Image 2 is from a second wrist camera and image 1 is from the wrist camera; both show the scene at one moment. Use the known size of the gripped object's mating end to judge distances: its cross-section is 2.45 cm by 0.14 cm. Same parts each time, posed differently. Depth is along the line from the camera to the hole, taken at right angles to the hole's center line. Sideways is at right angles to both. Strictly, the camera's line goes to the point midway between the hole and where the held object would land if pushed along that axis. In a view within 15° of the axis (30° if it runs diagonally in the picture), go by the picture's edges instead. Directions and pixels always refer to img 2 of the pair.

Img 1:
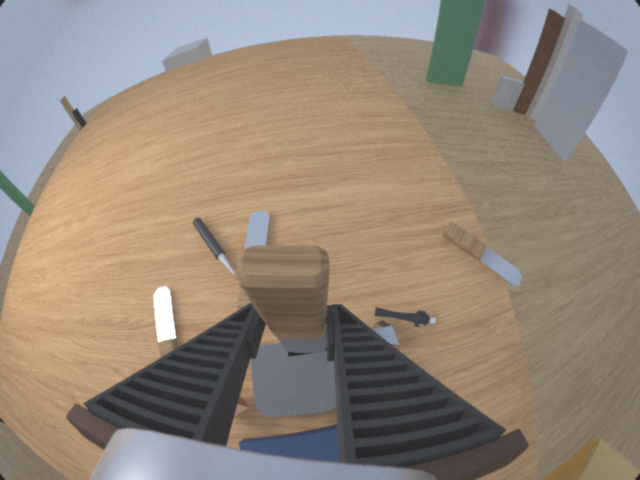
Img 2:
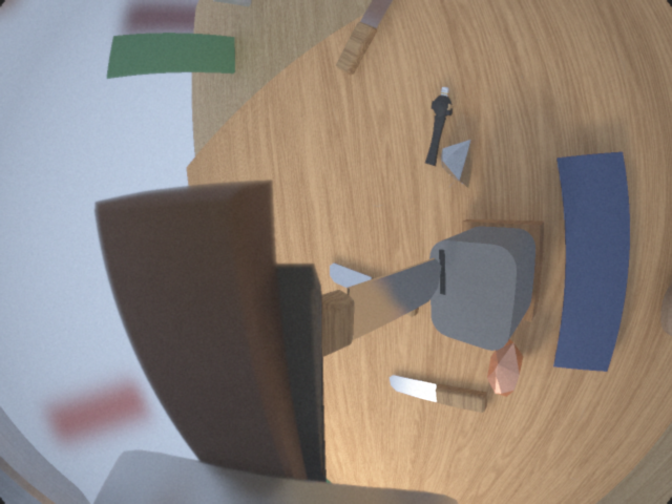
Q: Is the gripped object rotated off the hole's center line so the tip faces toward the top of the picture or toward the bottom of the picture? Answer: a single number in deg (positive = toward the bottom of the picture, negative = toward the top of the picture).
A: 3

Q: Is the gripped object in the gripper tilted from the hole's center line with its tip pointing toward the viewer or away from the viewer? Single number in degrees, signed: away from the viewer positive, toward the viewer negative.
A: 2

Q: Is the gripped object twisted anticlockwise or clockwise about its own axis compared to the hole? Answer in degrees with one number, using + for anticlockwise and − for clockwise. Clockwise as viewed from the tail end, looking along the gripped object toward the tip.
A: -9

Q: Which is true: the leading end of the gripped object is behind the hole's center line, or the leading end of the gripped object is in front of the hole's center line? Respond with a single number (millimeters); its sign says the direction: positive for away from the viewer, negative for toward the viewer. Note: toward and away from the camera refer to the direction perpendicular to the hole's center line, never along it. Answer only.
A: -1.8
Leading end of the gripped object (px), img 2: (439, 276)
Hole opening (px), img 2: (442, 272)

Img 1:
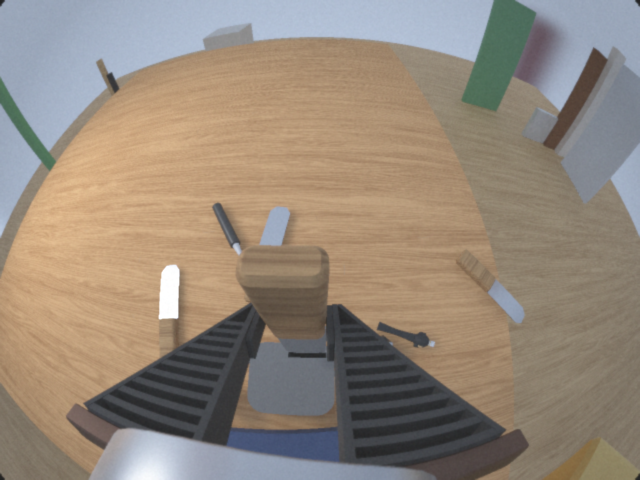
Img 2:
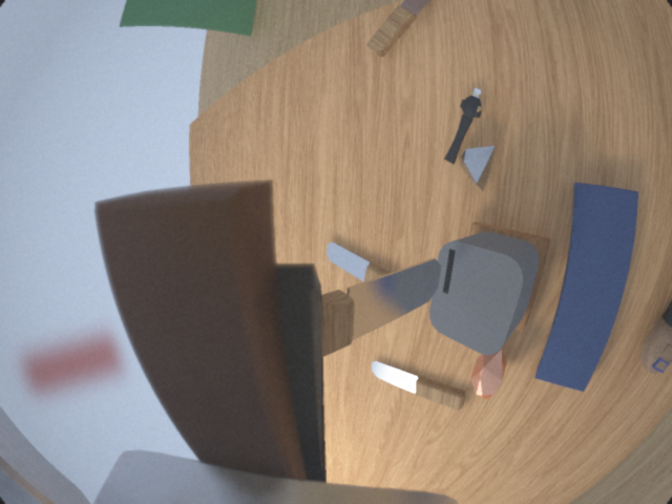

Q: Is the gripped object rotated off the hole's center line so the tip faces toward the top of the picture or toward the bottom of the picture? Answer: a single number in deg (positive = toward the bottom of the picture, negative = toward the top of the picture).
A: 0

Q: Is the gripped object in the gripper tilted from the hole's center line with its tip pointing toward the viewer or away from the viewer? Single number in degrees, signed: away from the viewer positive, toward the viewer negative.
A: 0

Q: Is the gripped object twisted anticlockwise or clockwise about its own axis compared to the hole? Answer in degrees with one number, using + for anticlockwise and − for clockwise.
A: 0

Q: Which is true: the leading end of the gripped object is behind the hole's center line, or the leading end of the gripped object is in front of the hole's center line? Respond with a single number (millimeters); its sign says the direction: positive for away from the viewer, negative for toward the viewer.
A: 0.0
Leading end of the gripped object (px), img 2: (439, 276)
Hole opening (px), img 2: (449, 272)

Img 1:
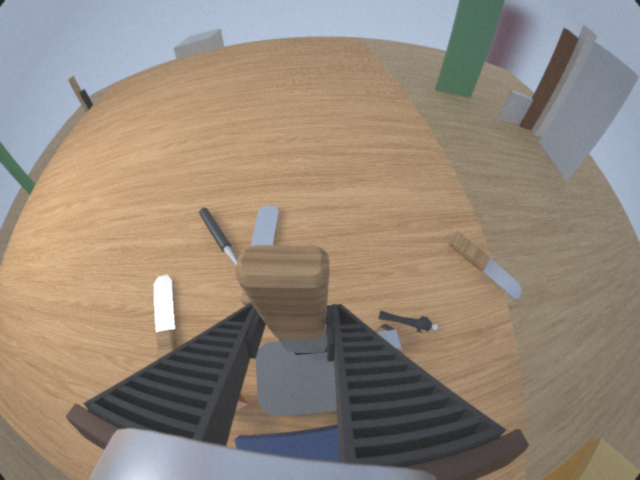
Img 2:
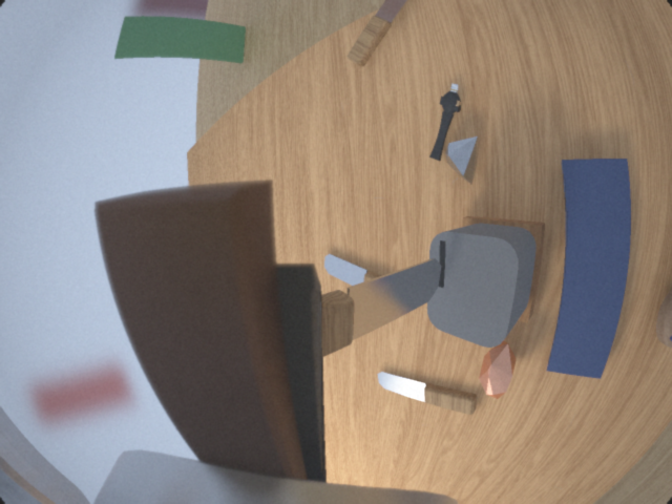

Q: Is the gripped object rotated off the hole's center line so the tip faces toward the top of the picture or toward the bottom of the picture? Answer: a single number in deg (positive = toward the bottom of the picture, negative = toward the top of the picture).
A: 0

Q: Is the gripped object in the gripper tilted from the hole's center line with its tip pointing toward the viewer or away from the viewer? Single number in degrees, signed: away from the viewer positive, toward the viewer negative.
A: 0

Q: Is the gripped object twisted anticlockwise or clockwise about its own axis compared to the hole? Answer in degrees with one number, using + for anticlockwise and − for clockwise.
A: -6
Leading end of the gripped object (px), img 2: (439, 276)
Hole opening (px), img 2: (442, 264)

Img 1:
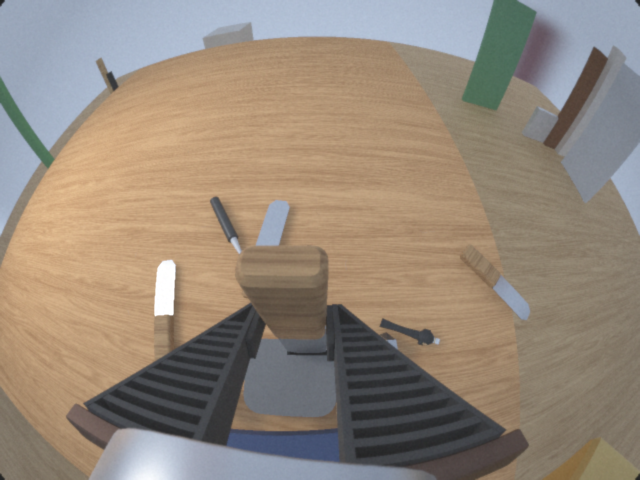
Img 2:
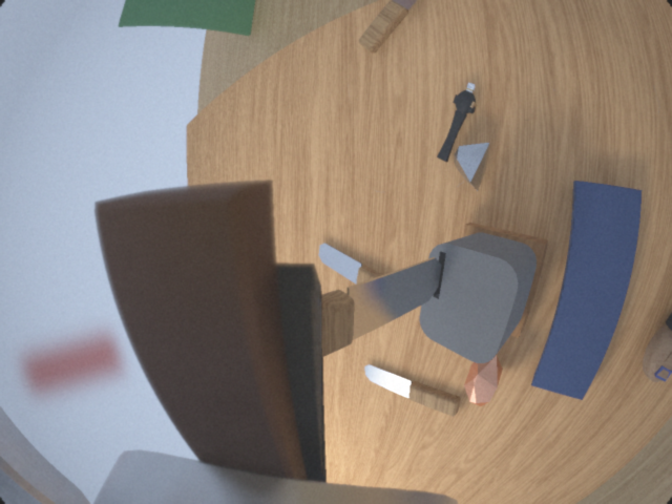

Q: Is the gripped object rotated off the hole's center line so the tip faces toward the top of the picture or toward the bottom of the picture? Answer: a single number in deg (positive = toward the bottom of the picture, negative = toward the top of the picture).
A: 0

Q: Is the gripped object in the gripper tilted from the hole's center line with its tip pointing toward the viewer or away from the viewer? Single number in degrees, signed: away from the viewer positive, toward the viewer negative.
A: 0

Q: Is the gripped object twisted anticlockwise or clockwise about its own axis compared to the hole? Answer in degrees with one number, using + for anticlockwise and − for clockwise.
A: 0

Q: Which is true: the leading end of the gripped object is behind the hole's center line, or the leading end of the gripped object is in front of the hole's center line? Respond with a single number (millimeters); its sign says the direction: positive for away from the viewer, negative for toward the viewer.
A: 0.0
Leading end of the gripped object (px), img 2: (439, 276)
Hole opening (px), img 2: (439, 275)

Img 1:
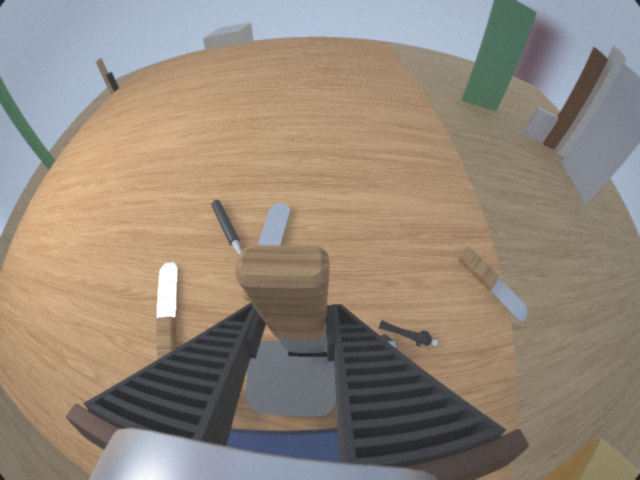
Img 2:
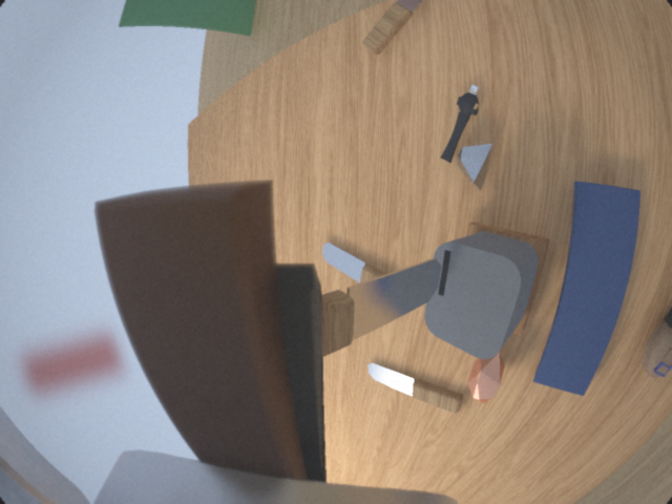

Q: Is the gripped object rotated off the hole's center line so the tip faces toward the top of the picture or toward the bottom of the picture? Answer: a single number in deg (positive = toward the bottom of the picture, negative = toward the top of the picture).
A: 0

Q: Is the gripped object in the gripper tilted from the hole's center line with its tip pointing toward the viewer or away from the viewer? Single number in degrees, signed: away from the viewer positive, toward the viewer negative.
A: 0

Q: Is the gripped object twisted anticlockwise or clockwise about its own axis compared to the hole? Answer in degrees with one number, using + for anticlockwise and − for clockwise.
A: 0

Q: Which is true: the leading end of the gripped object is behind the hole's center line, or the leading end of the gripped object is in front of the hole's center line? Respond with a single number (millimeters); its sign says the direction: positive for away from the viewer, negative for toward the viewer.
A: 0.5
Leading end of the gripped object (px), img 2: (439, 276)
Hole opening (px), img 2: (444, 273)

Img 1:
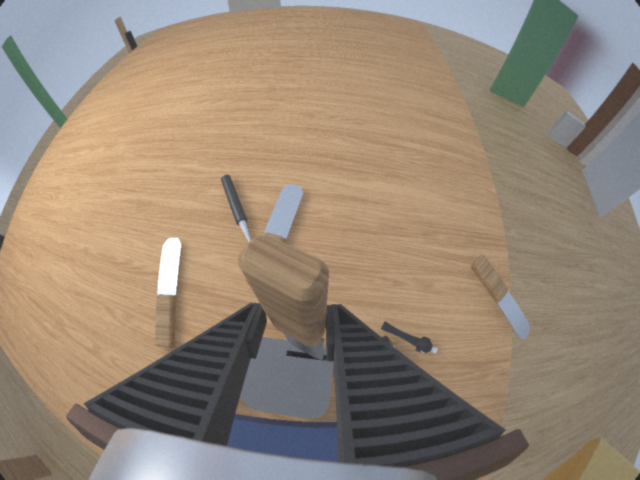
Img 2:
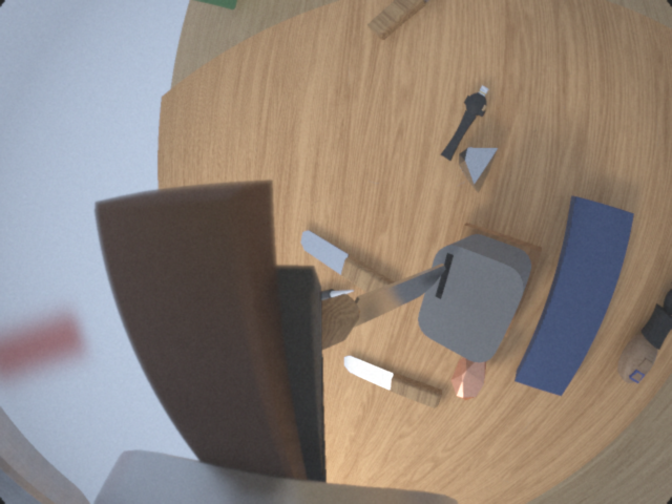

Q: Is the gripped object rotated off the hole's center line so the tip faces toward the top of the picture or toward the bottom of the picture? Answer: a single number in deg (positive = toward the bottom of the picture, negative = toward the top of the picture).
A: 4

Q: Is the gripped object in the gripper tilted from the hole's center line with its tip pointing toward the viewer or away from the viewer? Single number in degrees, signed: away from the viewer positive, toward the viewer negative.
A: -6

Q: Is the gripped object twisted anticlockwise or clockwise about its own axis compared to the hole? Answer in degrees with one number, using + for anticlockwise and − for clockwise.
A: -22

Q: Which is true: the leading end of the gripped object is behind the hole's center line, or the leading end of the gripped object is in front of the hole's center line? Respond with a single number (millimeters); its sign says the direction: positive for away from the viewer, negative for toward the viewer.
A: 1.4
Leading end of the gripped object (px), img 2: (439, 276)
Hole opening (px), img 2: (444, 276)
